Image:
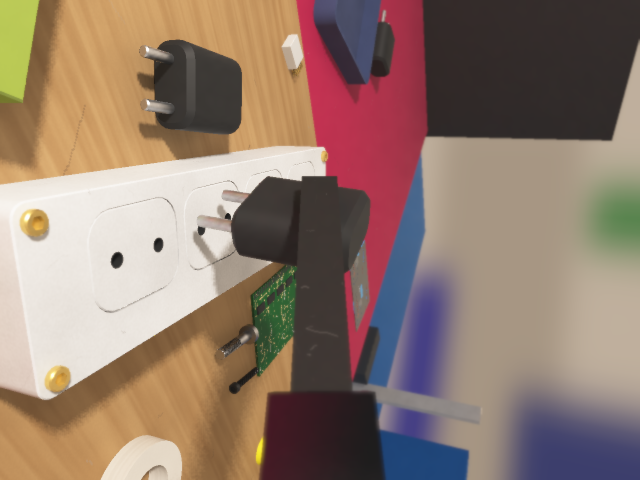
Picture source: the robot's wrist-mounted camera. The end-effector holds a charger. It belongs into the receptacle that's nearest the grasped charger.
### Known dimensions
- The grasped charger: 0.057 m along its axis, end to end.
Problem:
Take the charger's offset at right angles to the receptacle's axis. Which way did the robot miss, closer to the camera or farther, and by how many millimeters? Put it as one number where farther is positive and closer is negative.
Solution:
-13.4 mm
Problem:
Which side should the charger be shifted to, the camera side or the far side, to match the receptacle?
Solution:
The far side, 13.4 mm.
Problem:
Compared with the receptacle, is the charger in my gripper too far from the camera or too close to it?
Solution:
It's too close to the camera.
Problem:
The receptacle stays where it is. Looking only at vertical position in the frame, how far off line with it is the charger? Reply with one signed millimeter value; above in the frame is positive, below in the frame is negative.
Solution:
+6.3 mm
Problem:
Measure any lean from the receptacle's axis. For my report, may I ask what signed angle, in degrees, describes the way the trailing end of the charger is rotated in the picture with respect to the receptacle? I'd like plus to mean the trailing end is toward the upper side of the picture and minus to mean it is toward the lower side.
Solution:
-4.4°
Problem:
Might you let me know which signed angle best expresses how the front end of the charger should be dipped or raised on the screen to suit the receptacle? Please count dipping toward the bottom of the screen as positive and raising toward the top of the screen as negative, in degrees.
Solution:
+4.4°
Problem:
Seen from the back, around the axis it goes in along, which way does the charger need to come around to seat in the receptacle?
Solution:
Clockwise
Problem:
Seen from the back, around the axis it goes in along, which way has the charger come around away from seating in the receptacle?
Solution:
Counterclockwise
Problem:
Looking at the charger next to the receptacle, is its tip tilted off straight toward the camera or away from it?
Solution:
Its tip is tilted off toward the camera.
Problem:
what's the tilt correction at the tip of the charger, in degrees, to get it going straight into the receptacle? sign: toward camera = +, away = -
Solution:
-5.4°
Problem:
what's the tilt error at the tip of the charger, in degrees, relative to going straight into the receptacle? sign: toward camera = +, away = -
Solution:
+5.4°
